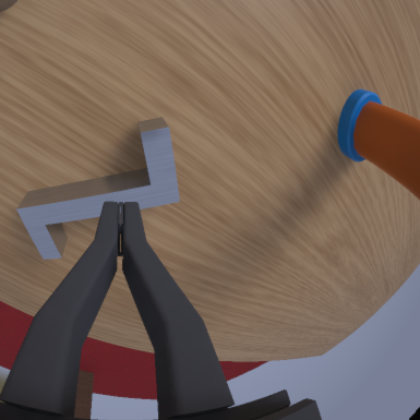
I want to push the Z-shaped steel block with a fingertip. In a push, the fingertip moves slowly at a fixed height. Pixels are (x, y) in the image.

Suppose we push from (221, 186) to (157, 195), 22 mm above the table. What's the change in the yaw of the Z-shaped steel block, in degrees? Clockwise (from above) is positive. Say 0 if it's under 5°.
0
